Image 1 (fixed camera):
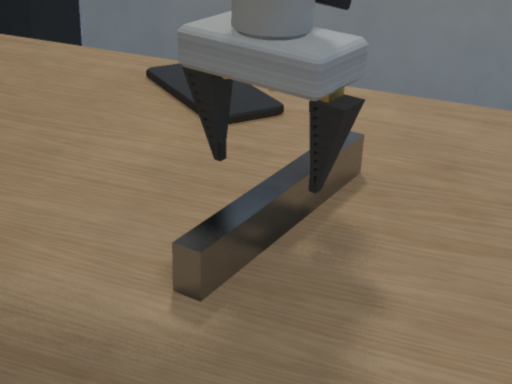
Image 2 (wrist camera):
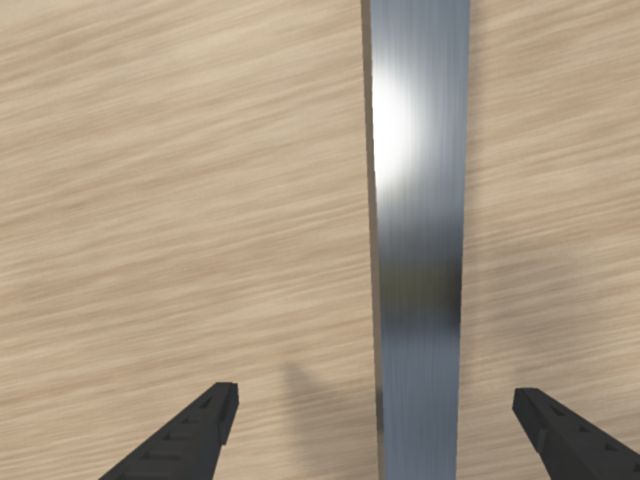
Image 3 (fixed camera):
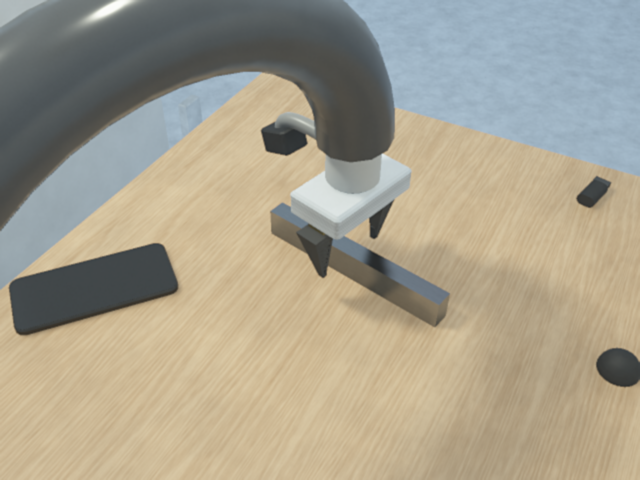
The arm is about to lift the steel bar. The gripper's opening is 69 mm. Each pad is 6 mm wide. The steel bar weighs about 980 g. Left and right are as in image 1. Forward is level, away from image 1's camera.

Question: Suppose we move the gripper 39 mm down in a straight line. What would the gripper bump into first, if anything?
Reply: The table
